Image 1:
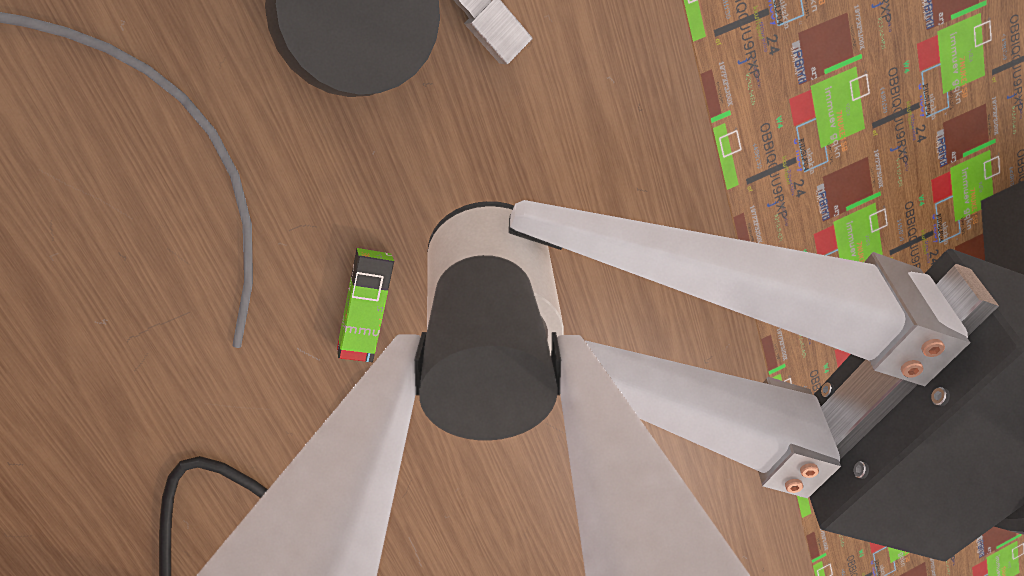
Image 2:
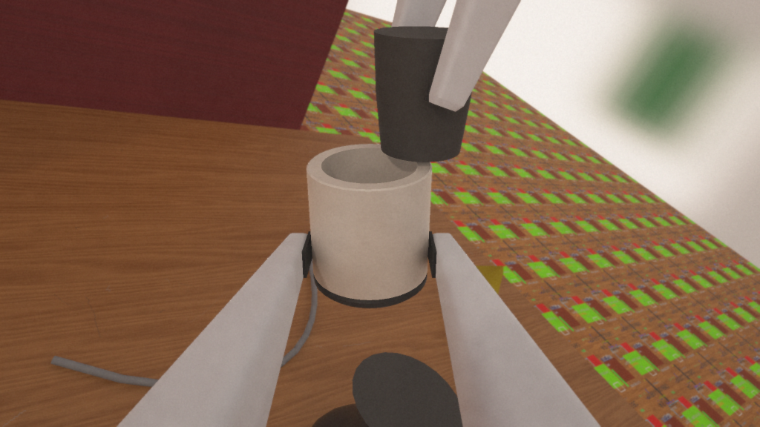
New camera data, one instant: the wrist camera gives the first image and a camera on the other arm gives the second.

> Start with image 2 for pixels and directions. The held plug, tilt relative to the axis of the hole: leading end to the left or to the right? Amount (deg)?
1 deg left
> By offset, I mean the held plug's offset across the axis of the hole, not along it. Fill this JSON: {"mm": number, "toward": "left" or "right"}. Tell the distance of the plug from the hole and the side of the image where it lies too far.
{"mm": 14, "toward": "right"}
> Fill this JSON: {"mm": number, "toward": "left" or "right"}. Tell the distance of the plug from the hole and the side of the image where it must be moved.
{"mm": 14, "toward": "left"}
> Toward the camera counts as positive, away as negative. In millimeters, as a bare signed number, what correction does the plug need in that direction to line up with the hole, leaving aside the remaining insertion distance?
8
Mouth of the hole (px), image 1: (495, 338)
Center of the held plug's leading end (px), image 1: (483, 294)
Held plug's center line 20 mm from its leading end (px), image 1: (486, 356)
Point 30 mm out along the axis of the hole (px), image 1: (504, 438)
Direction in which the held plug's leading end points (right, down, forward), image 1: [-0.06, -0.63, 0.77]
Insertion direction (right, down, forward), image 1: [-0.08, -0.65, 0.75]
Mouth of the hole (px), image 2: (369, 164)
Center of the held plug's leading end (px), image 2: (420, 148)
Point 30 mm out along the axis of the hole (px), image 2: (368, 48)
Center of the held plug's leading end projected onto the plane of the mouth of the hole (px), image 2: (420, 153)
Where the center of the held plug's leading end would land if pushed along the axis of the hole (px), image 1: (483, 289)
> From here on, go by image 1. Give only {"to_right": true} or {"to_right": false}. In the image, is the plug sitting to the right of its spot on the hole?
{"to_right": false}
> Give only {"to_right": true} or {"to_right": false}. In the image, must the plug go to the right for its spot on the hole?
{"to_right": true}
